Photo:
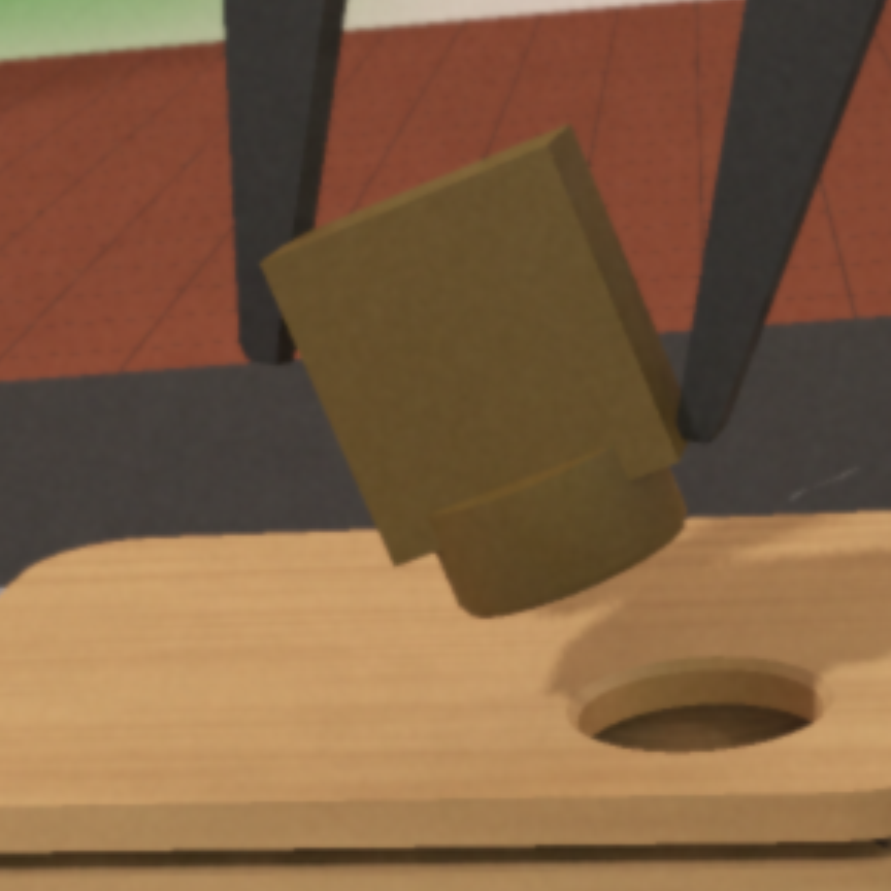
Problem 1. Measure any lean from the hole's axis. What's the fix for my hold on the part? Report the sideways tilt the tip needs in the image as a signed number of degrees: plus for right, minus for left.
-18°
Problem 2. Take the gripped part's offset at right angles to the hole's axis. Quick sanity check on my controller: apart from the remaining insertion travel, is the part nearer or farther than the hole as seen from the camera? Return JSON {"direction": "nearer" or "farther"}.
{"direction": "nearer"}
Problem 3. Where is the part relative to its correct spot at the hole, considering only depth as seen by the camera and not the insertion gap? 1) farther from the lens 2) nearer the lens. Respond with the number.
2
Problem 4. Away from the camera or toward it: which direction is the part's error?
Toward the camera.
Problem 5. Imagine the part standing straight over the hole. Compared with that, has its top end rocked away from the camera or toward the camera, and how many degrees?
Away from the camera, 5 degrees.
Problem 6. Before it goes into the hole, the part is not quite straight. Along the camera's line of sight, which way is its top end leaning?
Away from the camera
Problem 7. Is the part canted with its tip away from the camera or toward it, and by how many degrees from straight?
Tip toward the camera, 5°
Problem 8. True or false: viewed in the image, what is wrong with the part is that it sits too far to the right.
False
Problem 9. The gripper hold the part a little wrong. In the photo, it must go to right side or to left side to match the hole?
Right side
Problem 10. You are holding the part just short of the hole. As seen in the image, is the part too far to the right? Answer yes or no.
No
